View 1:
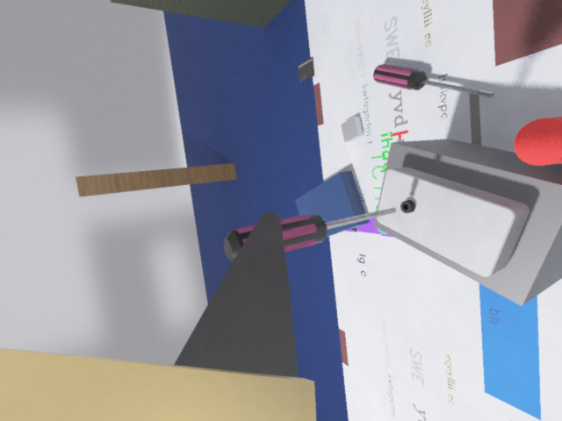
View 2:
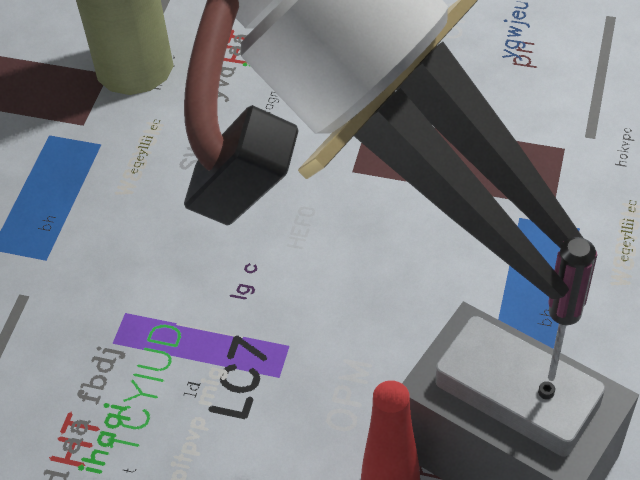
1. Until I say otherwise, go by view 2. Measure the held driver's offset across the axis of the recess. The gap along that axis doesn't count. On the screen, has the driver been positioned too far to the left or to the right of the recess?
It has been positioned too far to the right.
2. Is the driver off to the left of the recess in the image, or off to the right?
It's off to the right.
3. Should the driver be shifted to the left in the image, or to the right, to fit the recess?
It should be shifted to the left.
